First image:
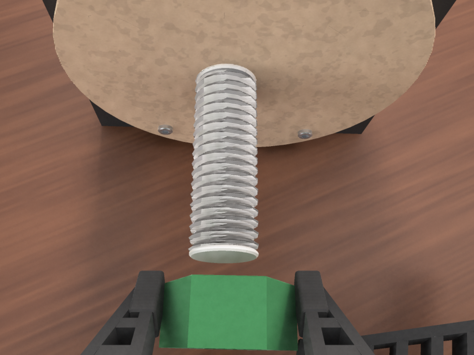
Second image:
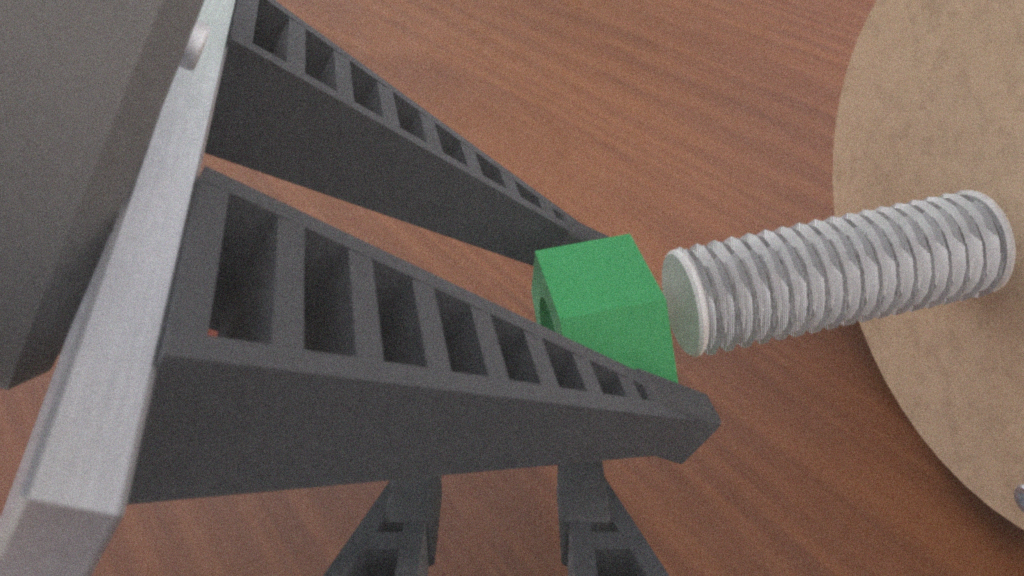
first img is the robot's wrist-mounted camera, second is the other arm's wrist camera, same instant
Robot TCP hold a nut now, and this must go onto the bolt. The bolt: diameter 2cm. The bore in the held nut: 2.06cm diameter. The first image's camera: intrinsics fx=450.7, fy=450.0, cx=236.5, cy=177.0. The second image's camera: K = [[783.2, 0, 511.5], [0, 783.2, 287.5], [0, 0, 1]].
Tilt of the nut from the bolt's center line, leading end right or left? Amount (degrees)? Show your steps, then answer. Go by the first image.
Leading end at (229, 284)
10 mm back along its center line: (229, 321)
If it were straight, that would be at (229, 321)
The difference has a component of 0.6 px left
At about 3.68 px/mm, that's 0.6 / 3.68 = 0.2 mm
Its back end leans asin(0.2 / 10) = 1° that way, so its leading end points right
So: right, 1 degree
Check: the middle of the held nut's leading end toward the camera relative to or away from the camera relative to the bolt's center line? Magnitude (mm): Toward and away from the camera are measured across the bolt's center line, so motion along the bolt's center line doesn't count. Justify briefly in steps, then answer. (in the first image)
The first image: leading end at (229, 284), bolt at (223, 257)
The second image: leading end at (646, 336), bolt at (679, 304)
Let g be the gap along the axis, d the offset away from the first image's camera, and s the offset to the right in the first image
s ≈ 1.8 mm
In the first image it looks 7.4 mm out along the axis: 0.98 g + 0.19 d = 7.4
In the second image it looks 4.3 mm across the axis (down is positive): 0.72 d + 0.69 s = 4.3
Solving: g = 6.7 mm, d = 4.2 mm
So: away, 4.2 mm
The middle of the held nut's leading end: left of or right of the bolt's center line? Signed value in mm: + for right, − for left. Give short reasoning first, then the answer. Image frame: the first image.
Leading end at (229, 284), bolt at (223, 257)
Gap along the axis ≈ 6.7 mm
Pushed straight on, it lands at (230, 260)
Its miss has a component of 6.5 px right
Scale that way ≈ 3.56 px/mm
Offset = 6.5 / 3.56 = 1.8 mm
So: 1.8
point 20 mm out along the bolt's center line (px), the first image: (222, 333)
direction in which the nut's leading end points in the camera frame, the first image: [0.02, -0.93, 0.36]
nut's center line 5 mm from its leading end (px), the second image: (618, 341)
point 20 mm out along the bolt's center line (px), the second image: (569, 327)
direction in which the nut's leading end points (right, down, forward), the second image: [0.98, -0.18, 0.09]
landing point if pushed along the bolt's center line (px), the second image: (682, 328)
